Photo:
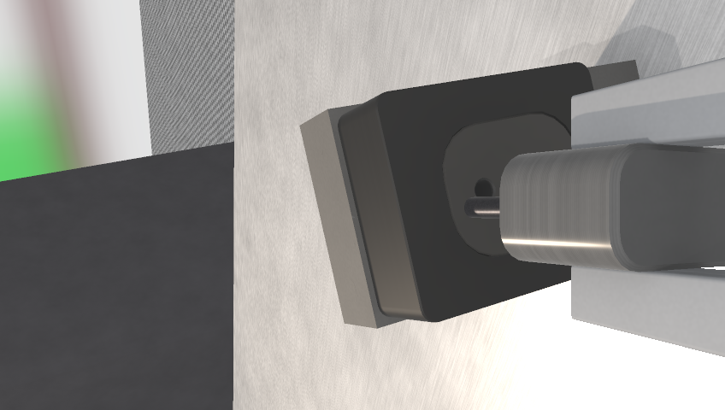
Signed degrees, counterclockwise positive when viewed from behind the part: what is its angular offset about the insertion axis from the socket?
-11.5

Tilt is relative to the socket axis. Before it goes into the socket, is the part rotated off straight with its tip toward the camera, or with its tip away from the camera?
It's rotated with its tip toward the camera.

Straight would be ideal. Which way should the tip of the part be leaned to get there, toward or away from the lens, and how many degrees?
Away from the lens, 4.6°

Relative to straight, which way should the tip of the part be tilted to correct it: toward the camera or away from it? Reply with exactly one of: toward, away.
away

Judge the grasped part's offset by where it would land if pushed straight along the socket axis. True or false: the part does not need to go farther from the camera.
False

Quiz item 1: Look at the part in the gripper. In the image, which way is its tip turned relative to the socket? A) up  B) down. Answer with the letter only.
A

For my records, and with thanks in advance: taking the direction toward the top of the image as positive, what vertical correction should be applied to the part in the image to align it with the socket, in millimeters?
+5.1 mm
